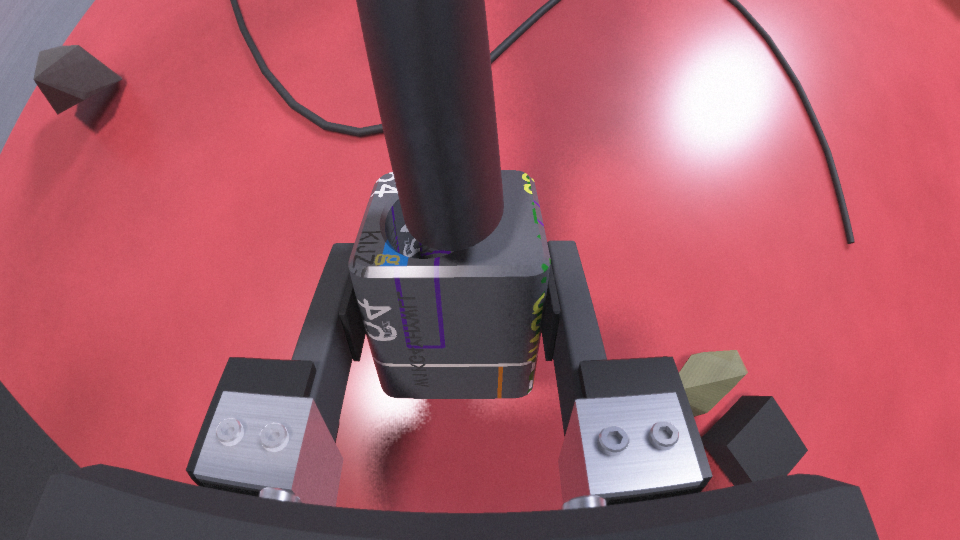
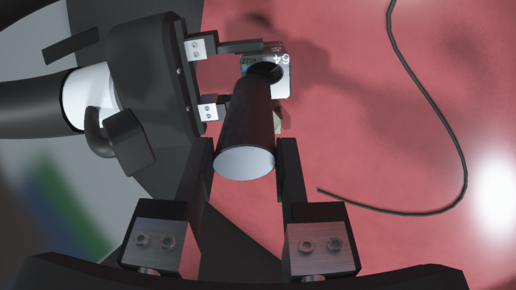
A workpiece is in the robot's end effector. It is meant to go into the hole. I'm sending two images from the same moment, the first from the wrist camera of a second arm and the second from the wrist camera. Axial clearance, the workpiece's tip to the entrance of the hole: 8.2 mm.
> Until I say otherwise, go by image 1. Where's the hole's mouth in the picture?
(430, 214)
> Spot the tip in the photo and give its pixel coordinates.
(453, 207)
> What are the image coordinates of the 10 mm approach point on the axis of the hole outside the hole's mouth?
(426, 173)
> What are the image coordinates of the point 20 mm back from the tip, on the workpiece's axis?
(437, 109)
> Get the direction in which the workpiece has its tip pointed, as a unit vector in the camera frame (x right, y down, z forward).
[0.10, 0.75, 0.65]
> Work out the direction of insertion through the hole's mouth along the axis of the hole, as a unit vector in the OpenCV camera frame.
[0.00, 0.76, 0.65]
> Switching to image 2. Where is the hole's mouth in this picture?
(264, 73)
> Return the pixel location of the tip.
(252, 85)
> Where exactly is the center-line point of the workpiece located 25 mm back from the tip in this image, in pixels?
(251, 96)
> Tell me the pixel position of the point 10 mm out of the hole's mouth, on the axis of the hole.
(264, 78)
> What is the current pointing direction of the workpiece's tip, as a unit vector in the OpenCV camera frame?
[0.01, -0.53, 0.85]
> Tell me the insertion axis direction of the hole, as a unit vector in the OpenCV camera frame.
[0.00, -0.61, 0.79]
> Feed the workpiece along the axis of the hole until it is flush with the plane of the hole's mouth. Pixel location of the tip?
(252, 81)
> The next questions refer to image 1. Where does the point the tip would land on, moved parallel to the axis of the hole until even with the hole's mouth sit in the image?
(455, 241)
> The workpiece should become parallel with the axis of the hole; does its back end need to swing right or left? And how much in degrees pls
6° right
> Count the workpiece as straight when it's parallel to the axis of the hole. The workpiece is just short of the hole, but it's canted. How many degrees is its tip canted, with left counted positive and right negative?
-6°
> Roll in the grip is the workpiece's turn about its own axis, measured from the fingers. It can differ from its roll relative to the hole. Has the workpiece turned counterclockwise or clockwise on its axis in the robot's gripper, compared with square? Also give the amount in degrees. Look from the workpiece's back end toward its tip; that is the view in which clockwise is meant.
10° counterclockwise
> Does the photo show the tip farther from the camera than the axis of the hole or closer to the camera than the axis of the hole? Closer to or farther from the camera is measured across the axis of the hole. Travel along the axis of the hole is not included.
closer
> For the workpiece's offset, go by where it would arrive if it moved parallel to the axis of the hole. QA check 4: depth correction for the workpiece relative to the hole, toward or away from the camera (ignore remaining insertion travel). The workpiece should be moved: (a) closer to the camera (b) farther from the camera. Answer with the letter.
b
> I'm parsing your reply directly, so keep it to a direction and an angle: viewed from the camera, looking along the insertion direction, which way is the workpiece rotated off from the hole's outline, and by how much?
counterclockwise 5°
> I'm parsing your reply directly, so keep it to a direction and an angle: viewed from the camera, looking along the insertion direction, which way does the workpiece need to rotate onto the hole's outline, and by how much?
clockwise 5°
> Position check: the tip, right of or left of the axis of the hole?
right
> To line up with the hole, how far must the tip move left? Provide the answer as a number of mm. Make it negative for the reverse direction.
4.8
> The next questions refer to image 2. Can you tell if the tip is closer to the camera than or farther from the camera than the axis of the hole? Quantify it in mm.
6.6 mm farther
